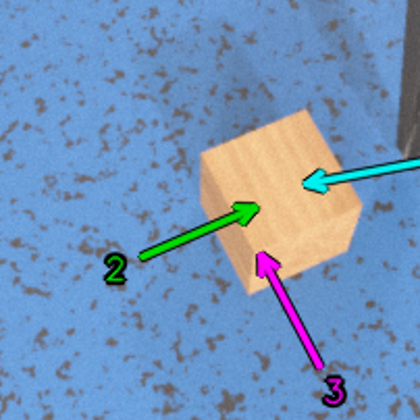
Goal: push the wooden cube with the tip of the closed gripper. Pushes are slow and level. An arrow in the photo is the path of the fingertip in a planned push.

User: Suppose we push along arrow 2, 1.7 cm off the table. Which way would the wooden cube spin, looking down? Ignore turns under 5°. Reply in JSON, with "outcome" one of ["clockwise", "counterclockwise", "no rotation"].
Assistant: {"outcome": "no rotation"}
